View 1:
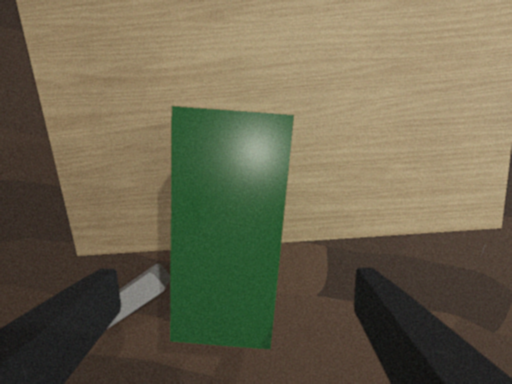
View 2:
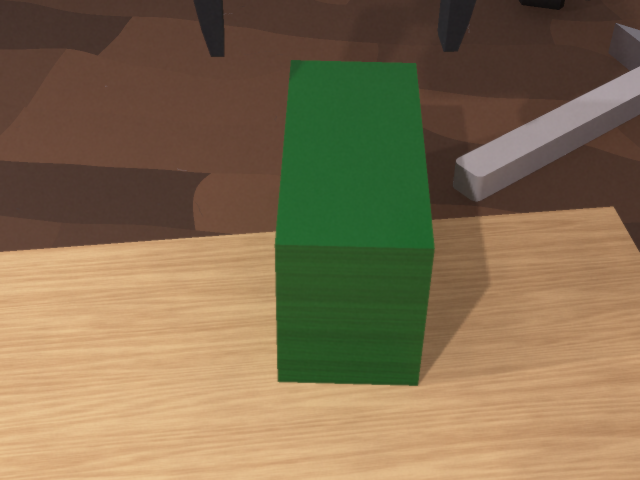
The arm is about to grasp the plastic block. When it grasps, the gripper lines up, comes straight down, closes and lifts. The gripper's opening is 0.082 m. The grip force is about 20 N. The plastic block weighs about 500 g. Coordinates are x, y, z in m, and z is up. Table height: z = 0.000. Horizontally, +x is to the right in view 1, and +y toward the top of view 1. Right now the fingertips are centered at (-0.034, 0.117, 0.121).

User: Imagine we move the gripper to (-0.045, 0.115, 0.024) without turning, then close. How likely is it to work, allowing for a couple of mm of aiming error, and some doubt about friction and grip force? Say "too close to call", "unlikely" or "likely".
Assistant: likely

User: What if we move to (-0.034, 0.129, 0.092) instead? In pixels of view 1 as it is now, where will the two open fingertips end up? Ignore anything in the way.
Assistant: (149, 227) and (334, 226)

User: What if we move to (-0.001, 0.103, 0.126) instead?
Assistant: (210, 334) and (457, 335)
